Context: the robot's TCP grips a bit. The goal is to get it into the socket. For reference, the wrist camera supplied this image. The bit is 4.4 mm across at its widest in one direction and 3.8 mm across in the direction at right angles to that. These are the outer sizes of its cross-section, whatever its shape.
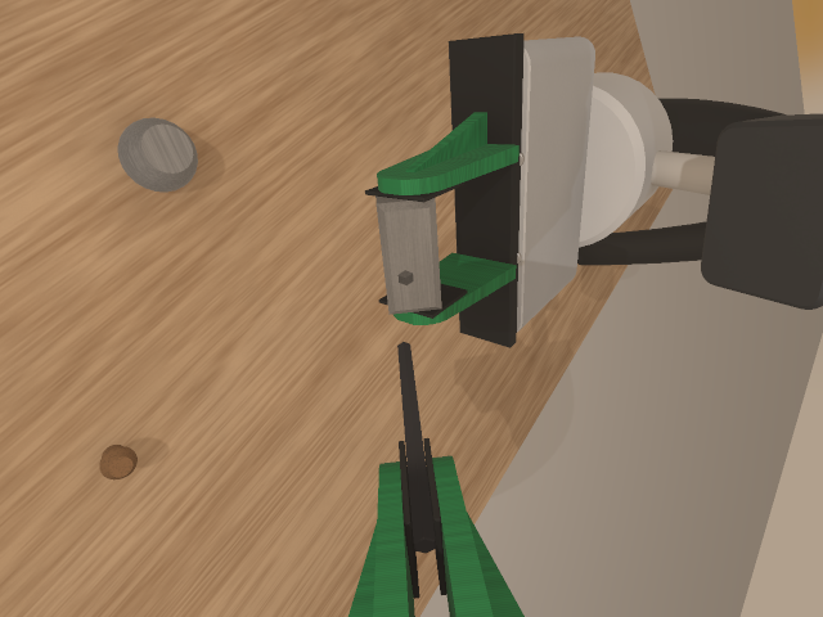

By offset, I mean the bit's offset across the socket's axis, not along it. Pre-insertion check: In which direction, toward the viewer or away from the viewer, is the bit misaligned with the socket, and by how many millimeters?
Away from the viewer, 22.0 mm
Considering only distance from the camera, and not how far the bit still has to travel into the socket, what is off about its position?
It is too far from the camera
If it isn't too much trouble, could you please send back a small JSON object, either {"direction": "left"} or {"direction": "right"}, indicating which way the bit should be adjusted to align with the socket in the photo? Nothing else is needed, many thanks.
{"direction": "right"}
